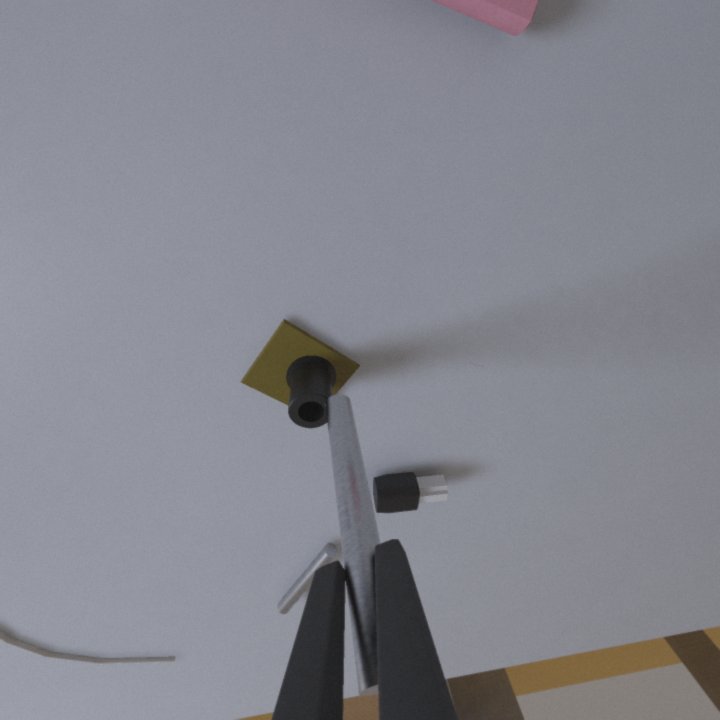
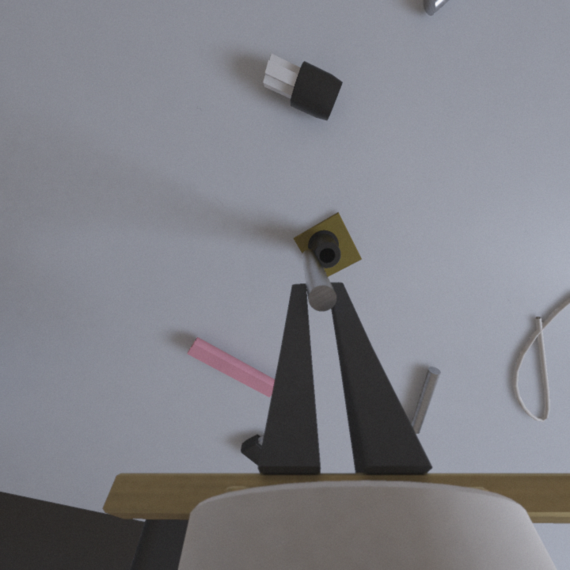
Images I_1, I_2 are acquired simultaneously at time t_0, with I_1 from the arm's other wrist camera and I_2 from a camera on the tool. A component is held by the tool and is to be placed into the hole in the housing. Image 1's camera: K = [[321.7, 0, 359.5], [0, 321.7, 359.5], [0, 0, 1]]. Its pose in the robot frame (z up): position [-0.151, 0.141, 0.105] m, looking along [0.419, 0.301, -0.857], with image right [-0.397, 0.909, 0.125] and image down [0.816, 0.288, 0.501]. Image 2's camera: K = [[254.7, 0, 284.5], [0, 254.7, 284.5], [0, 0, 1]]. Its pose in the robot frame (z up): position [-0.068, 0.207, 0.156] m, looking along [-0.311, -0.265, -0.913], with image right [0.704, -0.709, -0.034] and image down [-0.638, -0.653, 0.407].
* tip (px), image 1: (338, 403)

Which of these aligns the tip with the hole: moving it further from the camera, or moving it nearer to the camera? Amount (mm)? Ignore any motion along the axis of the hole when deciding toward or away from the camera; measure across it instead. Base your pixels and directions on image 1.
further, 3.9 mm

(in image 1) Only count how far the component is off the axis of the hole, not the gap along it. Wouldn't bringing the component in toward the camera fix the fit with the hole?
No
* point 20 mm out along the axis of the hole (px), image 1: (310, 457)
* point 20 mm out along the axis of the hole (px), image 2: (332, 268)
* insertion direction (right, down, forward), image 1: [-0.12, -0.50, 0.86]
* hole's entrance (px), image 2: (327, 255)
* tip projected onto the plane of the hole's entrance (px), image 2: (309, 255)
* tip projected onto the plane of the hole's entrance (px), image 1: (337, 400)
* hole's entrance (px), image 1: (311, 411)
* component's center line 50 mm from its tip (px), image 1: (365, 574)
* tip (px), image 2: (309, 256)

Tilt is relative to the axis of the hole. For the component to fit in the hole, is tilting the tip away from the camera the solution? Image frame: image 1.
Yes

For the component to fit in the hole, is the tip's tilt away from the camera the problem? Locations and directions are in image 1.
No

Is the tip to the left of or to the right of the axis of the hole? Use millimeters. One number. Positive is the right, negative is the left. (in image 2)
-9.4

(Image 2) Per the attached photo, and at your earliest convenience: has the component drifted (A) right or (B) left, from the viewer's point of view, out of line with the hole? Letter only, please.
B
